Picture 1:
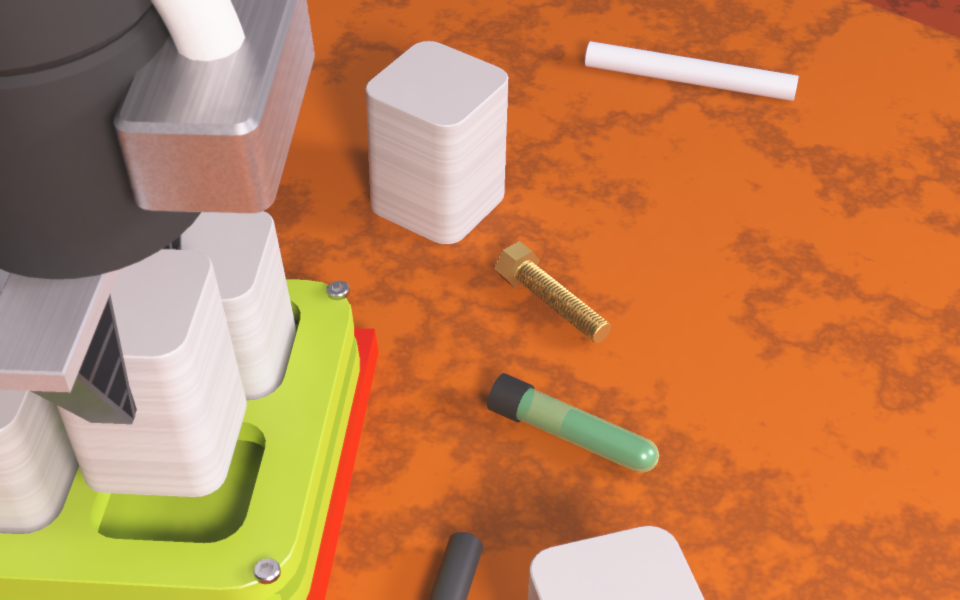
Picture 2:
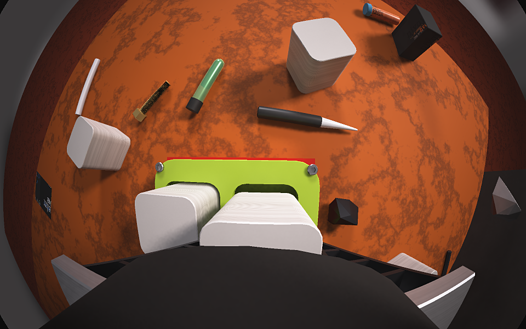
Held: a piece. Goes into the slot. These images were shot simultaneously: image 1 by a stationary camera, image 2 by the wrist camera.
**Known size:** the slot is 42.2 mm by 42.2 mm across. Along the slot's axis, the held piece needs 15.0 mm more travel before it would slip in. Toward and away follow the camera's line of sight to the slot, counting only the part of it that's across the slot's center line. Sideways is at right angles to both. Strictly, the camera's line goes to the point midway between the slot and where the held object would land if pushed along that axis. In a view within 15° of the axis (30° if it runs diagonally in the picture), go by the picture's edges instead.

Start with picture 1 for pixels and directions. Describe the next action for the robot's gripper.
It's lined up and straight, so push it straight in.
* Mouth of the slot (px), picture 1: (179, 478)
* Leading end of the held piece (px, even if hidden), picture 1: (167, 440)
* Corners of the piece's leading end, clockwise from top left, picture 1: (119, 386), (250, 391), (219, 497), (79, 491)
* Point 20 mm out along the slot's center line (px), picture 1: (164, 428)
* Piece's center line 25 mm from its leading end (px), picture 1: (147, 374)
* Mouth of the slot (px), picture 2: (264, 216)
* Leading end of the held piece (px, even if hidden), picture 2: (263, 224)
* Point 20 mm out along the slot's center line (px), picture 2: (264, 227)
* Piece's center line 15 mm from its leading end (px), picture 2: (262, 234)
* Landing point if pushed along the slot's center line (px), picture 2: (264, 217)
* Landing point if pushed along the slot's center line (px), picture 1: (178, 476)
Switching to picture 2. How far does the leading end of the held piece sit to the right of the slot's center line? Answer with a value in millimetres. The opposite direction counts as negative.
-0.4
